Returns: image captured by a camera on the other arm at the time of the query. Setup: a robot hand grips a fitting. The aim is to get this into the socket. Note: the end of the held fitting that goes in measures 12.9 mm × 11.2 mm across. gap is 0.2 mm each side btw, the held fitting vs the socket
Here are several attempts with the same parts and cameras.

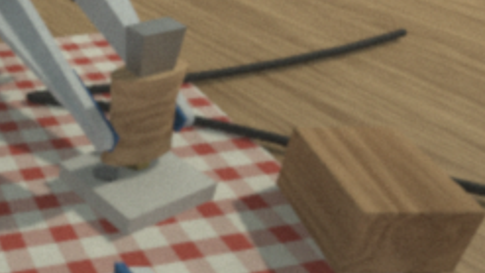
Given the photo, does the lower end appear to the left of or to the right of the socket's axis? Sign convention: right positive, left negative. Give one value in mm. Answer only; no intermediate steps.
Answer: 11

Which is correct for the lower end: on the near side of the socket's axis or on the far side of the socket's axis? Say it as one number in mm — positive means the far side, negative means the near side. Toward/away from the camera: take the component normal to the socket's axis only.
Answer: 11

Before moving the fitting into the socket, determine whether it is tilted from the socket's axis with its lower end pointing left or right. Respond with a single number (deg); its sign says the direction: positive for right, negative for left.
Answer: 0

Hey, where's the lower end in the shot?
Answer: (134, 163)

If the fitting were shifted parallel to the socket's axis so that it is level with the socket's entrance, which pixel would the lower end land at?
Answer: (134, 163)

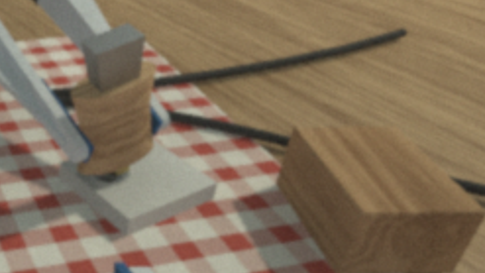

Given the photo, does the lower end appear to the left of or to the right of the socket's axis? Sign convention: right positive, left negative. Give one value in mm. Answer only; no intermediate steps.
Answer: 3

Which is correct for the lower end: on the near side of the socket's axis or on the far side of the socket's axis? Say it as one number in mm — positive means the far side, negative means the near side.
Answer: 3

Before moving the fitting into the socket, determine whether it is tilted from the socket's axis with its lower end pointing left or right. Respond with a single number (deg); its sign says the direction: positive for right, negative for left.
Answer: 7

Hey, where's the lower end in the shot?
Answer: (115, 166)

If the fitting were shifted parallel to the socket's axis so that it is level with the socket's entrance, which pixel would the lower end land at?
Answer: (115, 170)

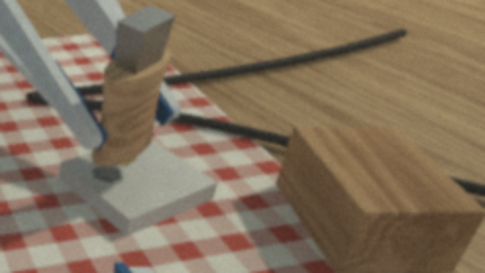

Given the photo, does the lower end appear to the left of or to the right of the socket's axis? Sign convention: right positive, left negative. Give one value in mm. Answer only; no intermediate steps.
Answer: 5

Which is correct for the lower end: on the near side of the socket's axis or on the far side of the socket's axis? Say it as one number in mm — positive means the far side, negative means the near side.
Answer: 2

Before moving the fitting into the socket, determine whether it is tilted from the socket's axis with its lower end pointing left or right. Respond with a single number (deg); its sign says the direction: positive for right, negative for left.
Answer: -2

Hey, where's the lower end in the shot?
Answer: (120, 157)

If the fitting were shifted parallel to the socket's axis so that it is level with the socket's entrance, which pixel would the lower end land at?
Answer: (118, 173)

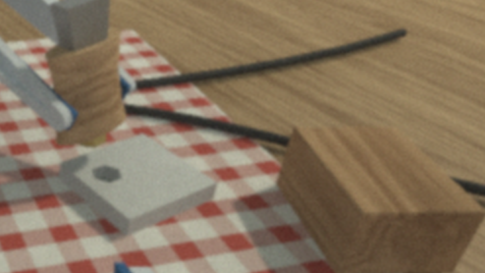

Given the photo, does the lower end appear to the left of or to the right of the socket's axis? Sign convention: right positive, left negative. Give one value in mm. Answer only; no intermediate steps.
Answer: -8

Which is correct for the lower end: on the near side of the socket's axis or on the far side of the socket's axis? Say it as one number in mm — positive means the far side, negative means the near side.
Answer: 10

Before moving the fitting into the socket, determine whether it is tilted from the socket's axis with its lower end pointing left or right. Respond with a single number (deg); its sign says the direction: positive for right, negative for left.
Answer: 10

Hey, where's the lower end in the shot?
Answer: (92, 140)

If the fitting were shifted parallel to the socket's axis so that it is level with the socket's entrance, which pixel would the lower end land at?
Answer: (90, 158)

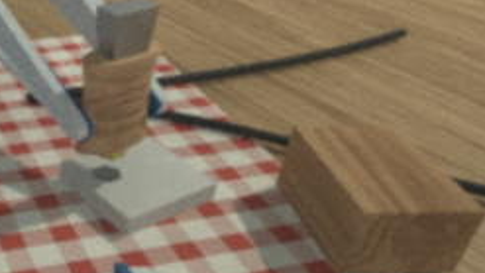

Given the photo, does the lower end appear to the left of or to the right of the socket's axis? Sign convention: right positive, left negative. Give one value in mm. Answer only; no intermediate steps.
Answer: 0

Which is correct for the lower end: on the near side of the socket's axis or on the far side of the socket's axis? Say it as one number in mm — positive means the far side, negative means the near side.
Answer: 0

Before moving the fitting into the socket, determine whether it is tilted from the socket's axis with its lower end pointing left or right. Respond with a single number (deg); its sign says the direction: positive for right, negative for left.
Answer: 0

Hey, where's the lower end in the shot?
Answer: (109, 152)

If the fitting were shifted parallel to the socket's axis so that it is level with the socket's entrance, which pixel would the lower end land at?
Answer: (106, 173)

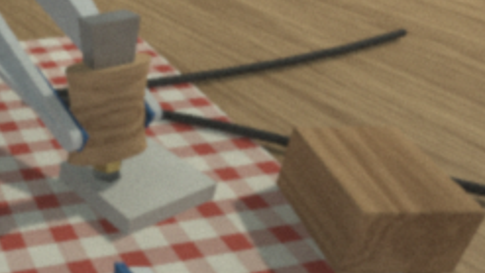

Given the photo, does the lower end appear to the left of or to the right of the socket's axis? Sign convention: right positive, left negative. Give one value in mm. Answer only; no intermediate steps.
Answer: 0

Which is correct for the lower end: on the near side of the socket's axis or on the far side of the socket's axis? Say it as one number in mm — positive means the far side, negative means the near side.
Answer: -3

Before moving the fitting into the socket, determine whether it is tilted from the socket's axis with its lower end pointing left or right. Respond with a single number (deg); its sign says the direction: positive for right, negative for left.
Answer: 6

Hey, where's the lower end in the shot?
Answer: (107, 166)

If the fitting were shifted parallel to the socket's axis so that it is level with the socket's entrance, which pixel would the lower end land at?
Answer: (105, 177)

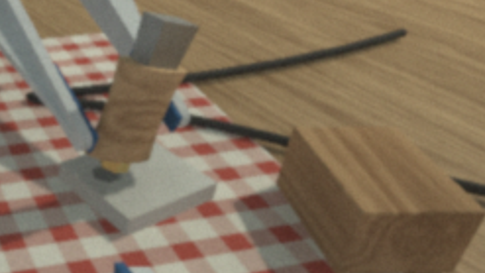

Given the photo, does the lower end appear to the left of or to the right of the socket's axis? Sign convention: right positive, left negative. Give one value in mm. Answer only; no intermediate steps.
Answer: 2

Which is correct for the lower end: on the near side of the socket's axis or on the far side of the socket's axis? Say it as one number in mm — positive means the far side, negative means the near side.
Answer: -5

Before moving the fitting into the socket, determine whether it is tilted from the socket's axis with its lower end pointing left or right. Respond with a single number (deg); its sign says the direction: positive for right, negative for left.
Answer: -13

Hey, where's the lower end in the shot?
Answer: (112, 166)

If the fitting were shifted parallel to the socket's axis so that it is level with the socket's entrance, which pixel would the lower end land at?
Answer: (110, 180)

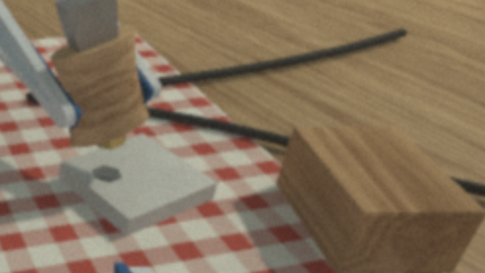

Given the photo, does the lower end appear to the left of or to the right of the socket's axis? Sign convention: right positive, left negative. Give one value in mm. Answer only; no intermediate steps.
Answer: 0

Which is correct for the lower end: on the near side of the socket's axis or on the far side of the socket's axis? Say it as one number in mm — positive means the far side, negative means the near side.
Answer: 3

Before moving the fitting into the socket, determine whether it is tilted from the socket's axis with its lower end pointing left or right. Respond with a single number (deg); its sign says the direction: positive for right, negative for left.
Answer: 15

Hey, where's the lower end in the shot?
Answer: (111, 142)

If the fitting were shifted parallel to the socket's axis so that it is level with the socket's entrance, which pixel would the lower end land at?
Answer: (107, 170)
